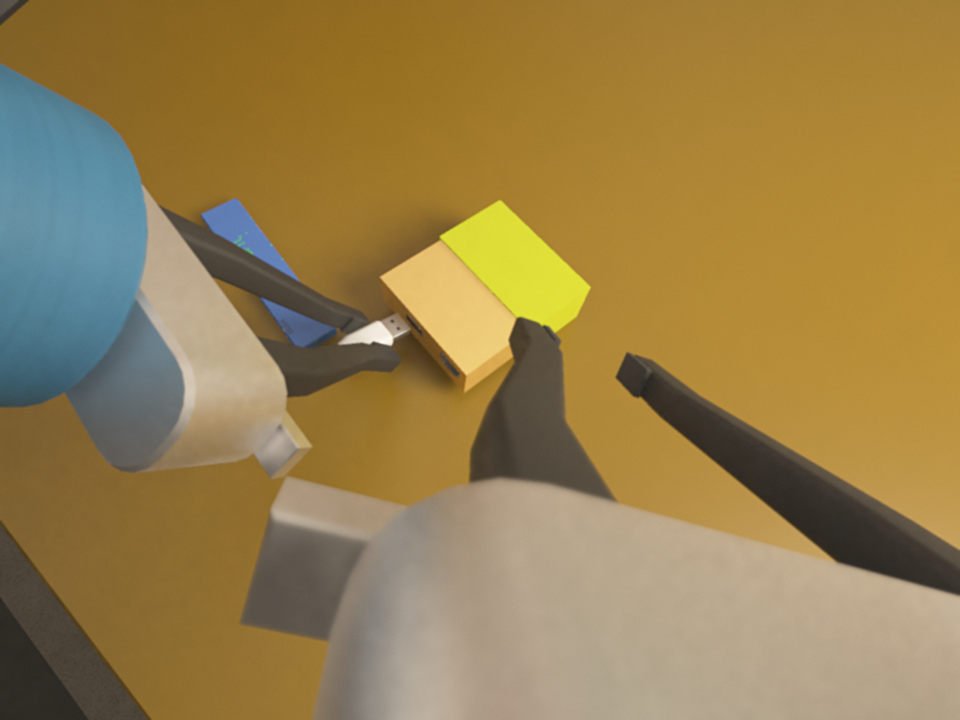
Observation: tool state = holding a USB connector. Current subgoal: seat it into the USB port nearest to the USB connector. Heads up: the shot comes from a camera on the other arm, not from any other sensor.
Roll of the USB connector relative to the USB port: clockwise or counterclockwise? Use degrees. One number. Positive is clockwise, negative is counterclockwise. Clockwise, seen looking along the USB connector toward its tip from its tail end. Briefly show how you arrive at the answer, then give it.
Across its tip, its midline runs from (397, 315) to (410, 331)
Matched to the USB port, that would run from (397, 315) to (410, 331)
So it's rolled about 0°
Final answer: 0

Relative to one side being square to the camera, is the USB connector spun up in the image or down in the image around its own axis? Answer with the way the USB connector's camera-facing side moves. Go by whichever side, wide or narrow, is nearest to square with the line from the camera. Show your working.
Across its tip, its midline runs from (397, 315) to (410, 331)
Square to the camera, that would run from (398, 312) to (409, 333)
So it's rolled about 28° up in the image
Final answer: up

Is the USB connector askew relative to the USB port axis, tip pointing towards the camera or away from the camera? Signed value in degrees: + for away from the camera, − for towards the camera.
10

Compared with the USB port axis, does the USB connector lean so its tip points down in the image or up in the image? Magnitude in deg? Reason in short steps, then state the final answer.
Tip at (403, 323)
20 mm back along its center line: (371, 339)
If it were straight, that would be at (372, 343)
The difference has a component of 4.0 px up in the image
At about 1.99 px/mm, that's 4.0 / 1.99 = 2.0 mm
Its tail end leans asin(2.0 / 20) = 6° that way, so its tip points down in the image
Final answer: down, 6°
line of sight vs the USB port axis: 74°
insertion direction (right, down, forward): [0.76, -0.55, 0.34]
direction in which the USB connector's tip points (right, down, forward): [0.74, -0.44, 0.51]
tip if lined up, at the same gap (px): (409, 328)
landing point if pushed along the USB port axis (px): (409, 319)
